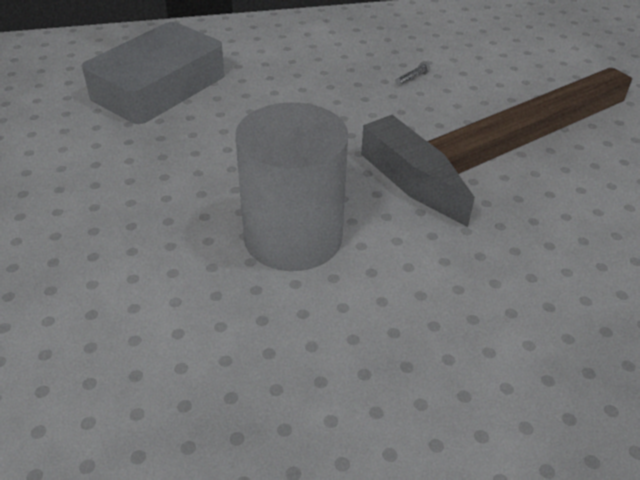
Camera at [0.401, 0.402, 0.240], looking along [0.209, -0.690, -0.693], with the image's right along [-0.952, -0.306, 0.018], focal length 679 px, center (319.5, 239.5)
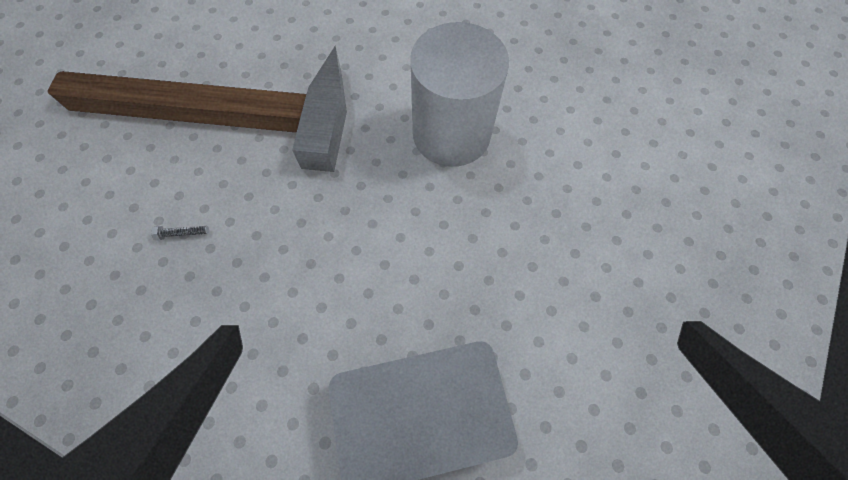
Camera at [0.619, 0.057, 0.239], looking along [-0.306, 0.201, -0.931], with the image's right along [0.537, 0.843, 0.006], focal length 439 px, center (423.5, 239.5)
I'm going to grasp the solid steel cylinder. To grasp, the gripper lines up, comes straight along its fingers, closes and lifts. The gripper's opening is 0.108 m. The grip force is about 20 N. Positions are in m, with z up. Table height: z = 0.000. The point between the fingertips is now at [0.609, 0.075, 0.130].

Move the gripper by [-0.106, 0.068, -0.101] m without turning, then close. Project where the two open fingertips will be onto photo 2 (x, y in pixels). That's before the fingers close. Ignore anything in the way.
[343, 139] and [535, 139]

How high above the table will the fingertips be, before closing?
0.029 m

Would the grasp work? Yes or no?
No

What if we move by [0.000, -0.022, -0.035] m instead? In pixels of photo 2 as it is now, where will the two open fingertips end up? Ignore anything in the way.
[217, 394] and [565, 390]

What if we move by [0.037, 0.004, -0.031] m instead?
[347, 456] and [723, 452]

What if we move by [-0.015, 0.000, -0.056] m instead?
[281, 325] and [569, 322]
